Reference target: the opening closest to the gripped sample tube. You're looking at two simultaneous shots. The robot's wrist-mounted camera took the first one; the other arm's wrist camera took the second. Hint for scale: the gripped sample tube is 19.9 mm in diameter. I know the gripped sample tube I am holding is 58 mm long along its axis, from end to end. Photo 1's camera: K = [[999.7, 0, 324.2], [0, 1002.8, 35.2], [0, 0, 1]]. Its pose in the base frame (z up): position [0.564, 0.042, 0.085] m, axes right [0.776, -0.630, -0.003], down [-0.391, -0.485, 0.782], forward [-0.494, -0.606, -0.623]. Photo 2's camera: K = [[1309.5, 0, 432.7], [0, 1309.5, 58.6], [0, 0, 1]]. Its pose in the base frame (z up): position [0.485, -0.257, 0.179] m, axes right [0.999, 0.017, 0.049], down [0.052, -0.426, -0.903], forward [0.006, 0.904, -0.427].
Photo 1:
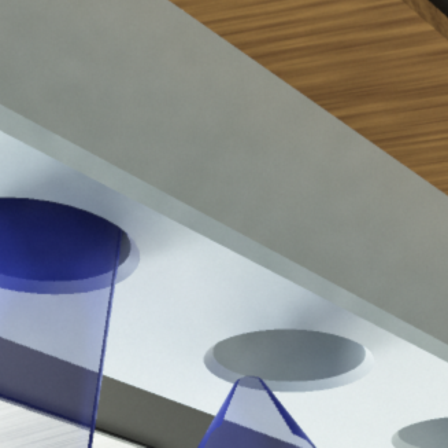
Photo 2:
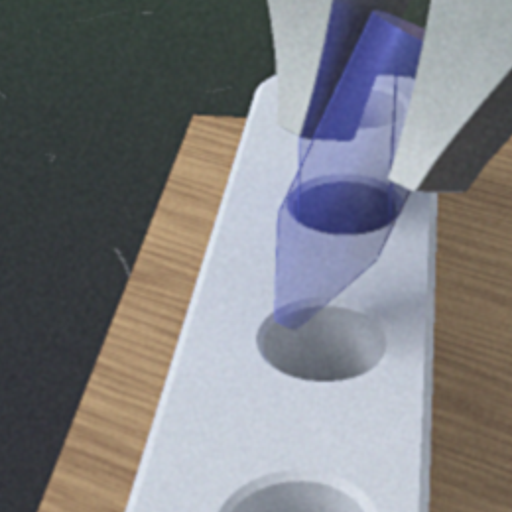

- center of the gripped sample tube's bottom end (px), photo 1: (249, 388)
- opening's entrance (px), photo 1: (289, 362)
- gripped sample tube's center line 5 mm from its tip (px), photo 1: (250, 414)
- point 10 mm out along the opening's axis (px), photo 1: (287, 434)
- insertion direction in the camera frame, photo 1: [0.00, -0.78, 0.62]
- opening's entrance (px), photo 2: (325, 337)
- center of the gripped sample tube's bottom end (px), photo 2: (286, 322)
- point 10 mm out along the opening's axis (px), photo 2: (326, 291)
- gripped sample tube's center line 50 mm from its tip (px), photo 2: (405, 74)
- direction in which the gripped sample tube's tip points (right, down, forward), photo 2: [-0.43, 0.89, 0.11]
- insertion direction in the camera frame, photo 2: [-0.05, 0.90, 0.43]
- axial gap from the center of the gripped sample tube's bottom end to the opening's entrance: 2 mm
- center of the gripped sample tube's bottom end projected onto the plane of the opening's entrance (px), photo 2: (286, 333)
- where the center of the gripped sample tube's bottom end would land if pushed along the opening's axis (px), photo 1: (249, 372)

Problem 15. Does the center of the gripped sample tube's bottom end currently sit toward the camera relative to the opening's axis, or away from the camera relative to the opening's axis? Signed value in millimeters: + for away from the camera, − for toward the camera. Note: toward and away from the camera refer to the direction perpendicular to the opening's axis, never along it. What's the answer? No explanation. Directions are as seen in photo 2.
1

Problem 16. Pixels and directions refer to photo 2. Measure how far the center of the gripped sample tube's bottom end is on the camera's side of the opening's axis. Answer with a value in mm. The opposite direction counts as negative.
-1

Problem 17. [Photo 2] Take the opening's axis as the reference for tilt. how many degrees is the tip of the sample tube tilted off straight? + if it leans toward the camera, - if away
+16°

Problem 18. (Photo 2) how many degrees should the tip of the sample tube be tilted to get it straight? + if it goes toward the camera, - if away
-16°

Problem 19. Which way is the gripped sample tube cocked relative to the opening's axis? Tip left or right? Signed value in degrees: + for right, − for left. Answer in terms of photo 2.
-24

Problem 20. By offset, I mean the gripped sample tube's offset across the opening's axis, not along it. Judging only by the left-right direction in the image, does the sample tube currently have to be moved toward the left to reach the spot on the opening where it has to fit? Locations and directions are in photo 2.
No

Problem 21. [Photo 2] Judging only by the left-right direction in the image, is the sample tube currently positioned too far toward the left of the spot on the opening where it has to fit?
Yes

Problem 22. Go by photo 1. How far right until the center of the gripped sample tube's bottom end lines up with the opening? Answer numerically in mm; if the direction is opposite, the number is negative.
6
